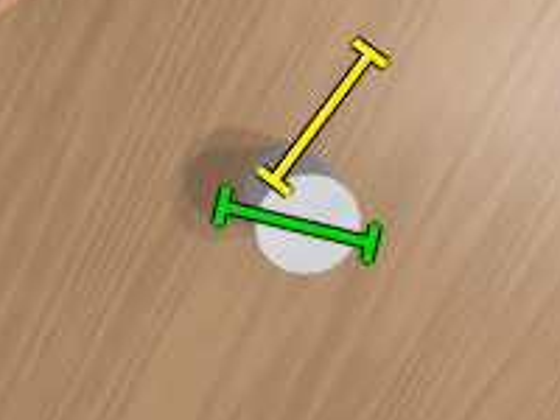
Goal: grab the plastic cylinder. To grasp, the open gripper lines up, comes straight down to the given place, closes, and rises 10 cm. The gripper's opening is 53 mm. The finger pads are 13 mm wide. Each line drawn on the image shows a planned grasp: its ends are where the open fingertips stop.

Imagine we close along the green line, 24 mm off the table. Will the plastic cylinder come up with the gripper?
Yes
